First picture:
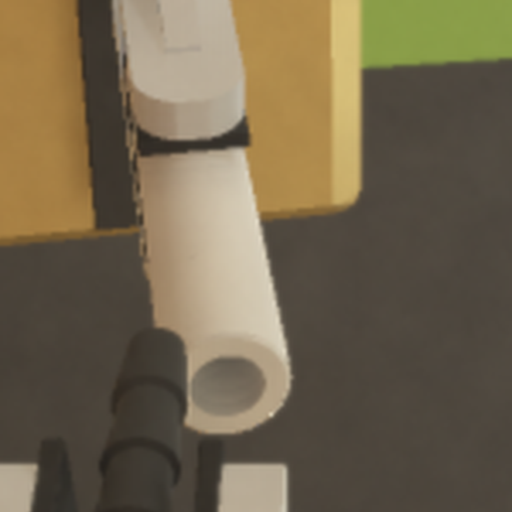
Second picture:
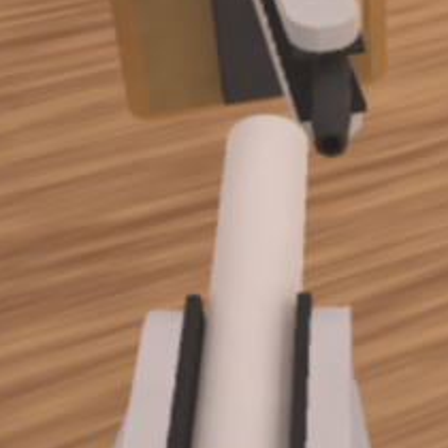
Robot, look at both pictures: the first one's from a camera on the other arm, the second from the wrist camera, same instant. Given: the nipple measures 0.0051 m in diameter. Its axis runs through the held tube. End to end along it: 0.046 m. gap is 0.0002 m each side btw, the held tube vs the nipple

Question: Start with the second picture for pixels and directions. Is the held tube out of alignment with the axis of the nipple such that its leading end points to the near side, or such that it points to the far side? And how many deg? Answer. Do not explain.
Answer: near side, 10 deg

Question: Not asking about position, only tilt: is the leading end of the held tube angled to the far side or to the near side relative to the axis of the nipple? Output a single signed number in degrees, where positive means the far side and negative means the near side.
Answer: -10

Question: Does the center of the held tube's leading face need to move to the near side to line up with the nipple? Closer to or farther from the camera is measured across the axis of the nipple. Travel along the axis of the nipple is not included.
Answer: no

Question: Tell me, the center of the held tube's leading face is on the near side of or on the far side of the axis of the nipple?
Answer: near side
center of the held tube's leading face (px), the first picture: (227, 386)
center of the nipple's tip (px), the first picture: (157, 350)
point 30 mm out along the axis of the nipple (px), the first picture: (191, 112)
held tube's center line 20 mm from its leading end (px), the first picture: (201, 227)
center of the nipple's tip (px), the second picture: (330, 144)
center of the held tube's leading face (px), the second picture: (268, 140)
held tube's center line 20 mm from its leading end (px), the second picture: (256, 285)
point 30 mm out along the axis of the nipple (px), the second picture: (326, 334)
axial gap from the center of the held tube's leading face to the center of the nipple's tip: 4.4 mm
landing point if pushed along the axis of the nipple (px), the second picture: (270, 117)
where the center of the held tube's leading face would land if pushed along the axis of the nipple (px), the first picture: (223, 428)

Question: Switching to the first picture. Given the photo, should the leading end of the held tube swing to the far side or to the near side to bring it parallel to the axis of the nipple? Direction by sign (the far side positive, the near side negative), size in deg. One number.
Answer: 2

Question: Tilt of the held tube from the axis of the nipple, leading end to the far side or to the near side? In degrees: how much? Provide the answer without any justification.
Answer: near side, 2 deg
